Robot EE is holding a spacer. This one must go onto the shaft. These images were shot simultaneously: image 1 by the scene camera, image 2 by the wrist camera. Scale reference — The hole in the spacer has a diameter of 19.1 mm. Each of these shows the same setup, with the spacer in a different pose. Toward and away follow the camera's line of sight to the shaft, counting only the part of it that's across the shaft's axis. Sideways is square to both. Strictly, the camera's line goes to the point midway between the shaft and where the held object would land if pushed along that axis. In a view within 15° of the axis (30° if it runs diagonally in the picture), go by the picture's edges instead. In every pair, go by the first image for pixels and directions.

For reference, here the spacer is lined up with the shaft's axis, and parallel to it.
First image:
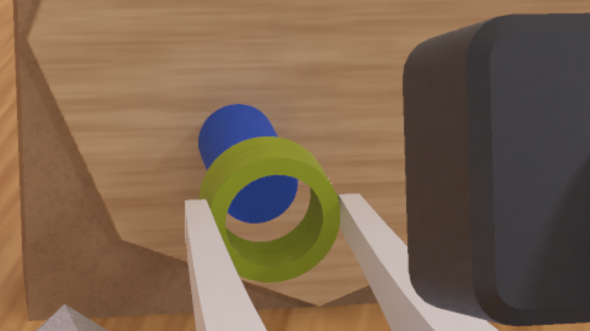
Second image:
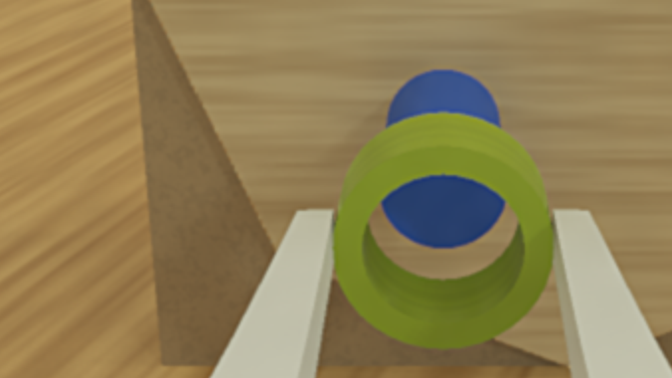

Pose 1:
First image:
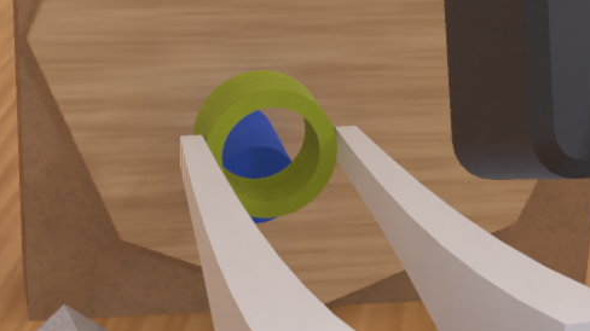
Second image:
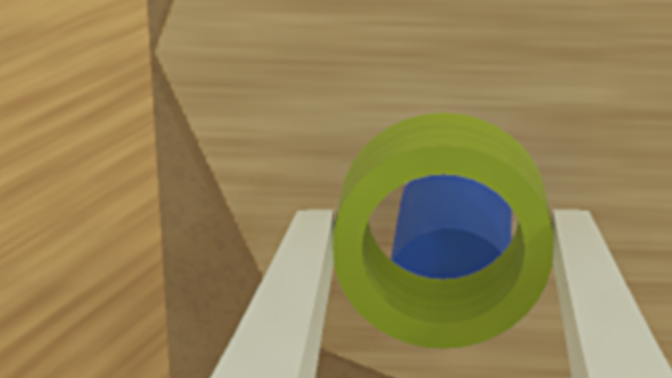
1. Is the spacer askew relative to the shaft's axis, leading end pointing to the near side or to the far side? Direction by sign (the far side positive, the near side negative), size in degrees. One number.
-1
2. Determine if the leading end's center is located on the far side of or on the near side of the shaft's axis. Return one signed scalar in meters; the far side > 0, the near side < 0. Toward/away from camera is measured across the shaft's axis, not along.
-0.0117
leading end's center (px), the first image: (257, 133)
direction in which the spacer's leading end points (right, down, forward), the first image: [-0.23, -0.43, 0.87]
